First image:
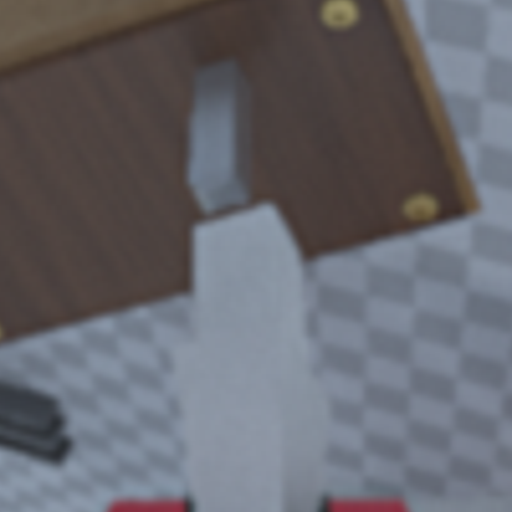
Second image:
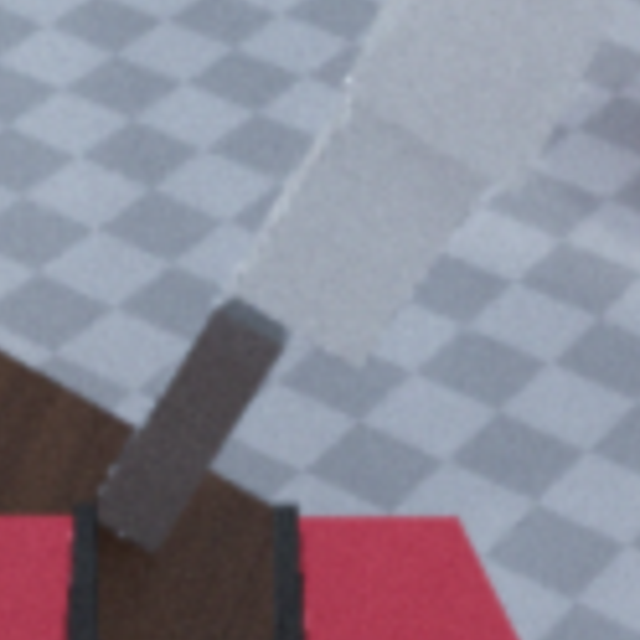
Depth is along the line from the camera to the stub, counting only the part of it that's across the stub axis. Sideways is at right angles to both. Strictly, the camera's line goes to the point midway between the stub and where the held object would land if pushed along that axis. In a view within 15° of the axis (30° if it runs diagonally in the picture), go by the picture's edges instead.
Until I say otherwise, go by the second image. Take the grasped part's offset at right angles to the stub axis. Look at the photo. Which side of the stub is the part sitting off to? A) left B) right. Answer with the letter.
B
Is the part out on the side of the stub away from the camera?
No
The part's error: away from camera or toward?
Toward the camera.
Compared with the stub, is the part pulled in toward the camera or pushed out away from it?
Pulled in
